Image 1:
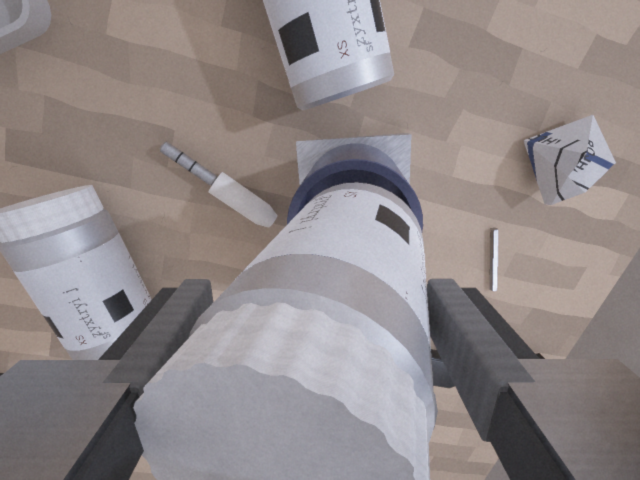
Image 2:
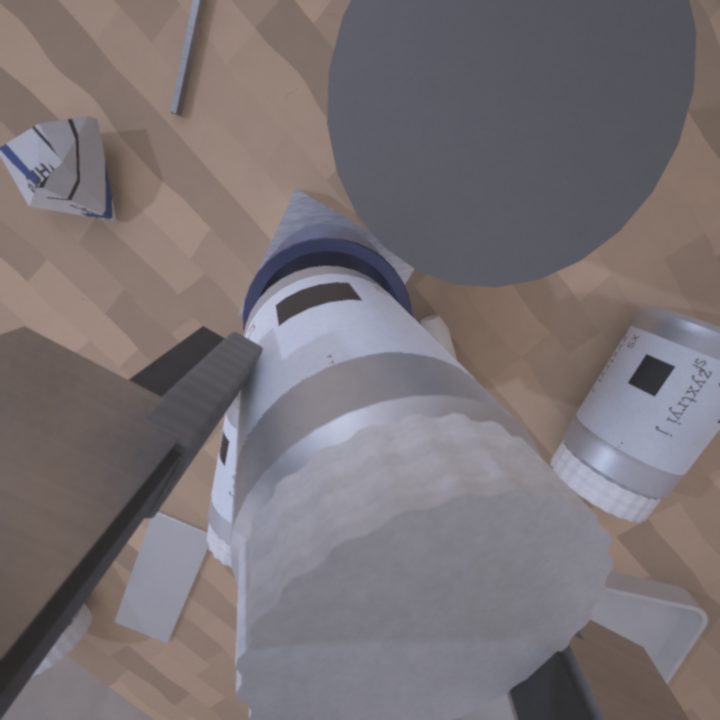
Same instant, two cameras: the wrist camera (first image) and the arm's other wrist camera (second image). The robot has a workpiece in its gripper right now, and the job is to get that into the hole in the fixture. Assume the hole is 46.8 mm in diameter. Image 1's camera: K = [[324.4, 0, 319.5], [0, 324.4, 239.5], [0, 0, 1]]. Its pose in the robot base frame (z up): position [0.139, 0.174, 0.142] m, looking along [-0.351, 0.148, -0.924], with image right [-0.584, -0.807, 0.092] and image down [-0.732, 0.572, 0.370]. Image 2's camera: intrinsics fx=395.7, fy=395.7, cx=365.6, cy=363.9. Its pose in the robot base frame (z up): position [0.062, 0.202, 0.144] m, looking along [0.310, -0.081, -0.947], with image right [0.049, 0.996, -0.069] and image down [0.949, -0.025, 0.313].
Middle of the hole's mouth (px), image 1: [353, 228]
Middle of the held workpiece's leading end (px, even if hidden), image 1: [357, 243]
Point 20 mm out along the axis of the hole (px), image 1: [353, 248]
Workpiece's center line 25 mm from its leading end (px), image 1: [343, 278]
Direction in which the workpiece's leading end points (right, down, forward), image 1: [0.25, -0.40, 0.88]
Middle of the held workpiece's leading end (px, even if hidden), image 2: [325, 343]
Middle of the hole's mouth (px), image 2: [329, 326]
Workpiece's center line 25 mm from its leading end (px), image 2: [342, 386]
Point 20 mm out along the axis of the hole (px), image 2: [330, 348]
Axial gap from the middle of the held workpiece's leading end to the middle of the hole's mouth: 16.5 mm
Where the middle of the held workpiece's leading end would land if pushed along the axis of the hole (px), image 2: [325, 325]
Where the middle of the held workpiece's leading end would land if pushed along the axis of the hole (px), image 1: [356, 227]
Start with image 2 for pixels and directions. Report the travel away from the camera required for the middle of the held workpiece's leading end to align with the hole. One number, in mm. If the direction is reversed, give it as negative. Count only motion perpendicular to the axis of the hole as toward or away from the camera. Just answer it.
0.3
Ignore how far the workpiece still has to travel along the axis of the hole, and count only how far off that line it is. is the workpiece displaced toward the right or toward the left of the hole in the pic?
toward the left
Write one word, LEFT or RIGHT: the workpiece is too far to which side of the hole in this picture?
LEFT
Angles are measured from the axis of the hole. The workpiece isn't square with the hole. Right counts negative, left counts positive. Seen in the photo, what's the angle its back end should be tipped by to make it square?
9°
